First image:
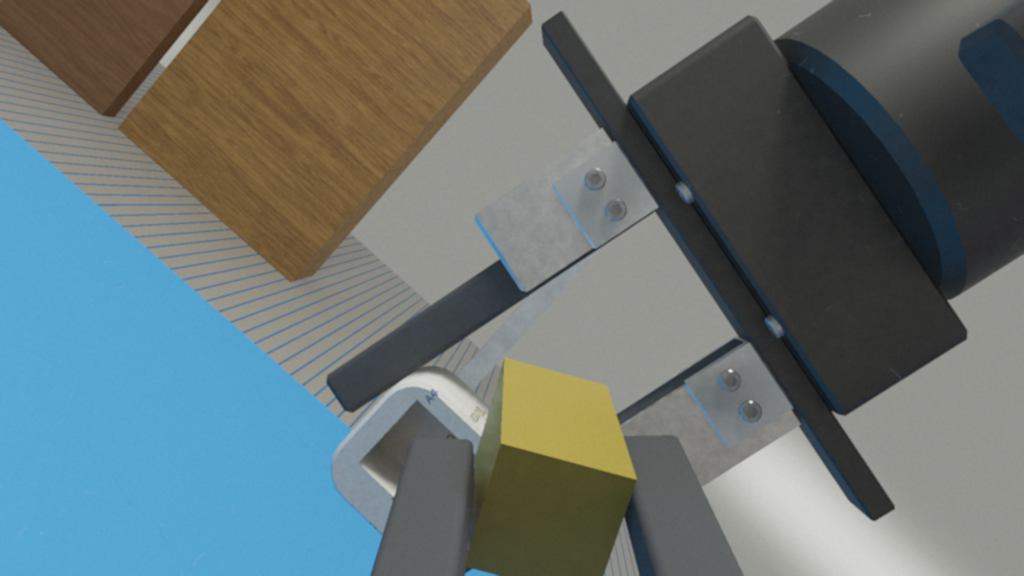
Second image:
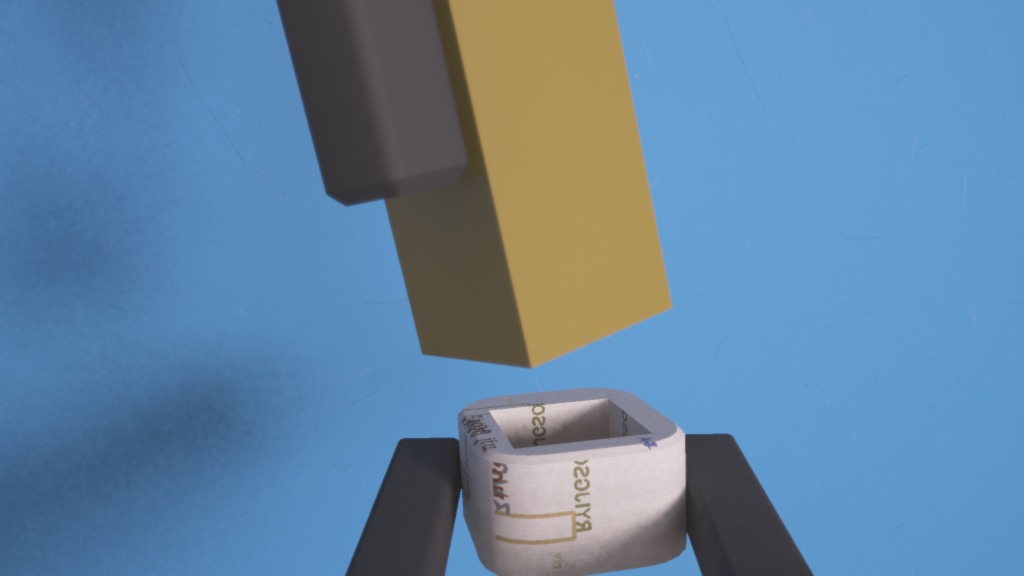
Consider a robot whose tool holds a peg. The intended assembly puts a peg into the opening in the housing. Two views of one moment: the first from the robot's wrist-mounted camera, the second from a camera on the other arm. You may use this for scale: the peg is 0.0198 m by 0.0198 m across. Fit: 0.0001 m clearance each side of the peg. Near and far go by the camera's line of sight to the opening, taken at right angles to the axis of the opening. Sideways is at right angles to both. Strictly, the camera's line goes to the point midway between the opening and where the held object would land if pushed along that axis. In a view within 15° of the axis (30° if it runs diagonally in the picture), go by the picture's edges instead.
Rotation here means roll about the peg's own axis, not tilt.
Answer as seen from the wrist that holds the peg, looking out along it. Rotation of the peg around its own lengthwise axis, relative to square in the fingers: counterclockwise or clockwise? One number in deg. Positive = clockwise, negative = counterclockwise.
17

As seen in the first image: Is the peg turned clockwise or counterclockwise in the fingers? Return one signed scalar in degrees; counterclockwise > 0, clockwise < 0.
-17

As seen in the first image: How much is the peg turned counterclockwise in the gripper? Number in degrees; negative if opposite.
-17

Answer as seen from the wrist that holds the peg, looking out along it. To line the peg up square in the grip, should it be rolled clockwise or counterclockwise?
counterclockwise
